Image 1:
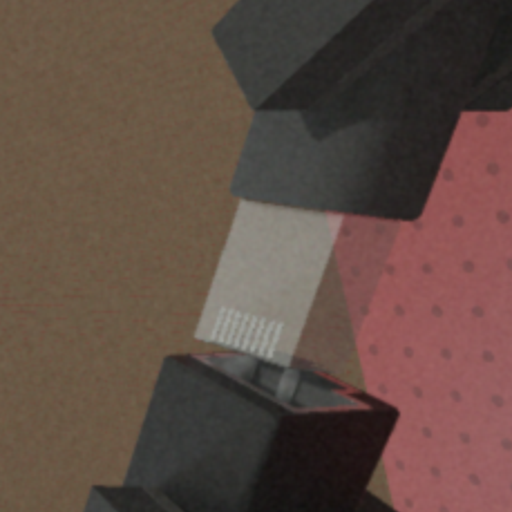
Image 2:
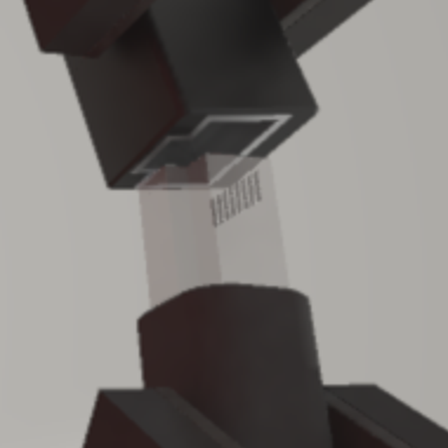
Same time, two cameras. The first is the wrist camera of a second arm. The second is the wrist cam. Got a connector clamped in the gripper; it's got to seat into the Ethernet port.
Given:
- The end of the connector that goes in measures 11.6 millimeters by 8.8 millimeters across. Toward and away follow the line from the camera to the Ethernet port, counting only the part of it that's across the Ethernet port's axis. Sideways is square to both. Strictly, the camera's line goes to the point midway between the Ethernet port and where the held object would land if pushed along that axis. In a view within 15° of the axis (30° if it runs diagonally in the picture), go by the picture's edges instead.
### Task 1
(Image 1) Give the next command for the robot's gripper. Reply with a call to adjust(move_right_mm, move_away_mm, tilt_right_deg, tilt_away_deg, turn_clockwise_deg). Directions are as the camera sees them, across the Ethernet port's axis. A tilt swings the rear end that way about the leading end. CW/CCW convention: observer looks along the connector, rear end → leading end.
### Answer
adjust(1.7, -1.4, 1, -10, 0)
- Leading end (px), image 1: [265, 355]
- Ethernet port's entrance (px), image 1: [277, 380]
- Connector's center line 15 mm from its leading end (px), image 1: [317, 208]
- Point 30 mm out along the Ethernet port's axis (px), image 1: [397, 70]
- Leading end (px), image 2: [202, 178]
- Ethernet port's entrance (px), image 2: [208, 153]
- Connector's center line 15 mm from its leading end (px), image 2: [218, 306]
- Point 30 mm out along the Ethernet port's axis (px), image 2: [310, 412]
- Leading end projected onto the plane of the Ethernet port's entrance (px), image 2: [196, 165]
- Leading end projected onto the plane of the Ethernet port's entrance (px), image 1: [259, 371]

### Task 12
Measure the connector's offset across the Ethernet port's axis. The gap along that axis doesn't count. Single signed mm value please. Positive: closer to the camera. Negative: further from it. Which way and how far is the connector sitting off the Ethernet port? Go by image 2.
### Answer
-1.8

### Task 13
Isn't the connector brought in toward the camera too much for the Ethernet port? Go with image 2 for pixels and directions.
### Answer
No
